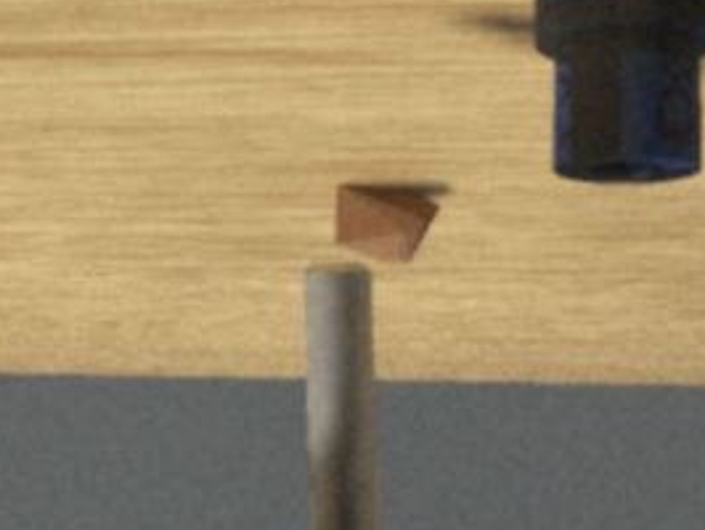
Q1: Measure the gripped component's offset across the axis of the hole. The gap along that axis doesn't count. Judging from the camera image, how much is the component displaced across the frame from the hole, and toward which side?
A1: 29.5 mm toward the left
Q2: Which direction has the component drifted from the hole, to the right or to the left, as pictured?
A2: It has drifted to the left.
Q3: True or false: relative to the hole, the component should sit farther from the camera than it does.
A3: False
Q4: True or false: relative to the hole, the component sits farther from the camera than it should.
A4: True
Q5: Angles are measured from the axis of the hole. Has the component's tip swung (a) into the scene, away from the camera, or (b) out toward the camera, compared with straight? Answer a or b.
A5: b
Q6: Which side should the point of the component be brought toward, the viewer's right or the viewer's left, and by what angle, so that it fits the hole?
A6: The viewer's right, 2.7°
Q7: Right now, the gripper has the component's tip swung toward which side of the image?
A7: Left
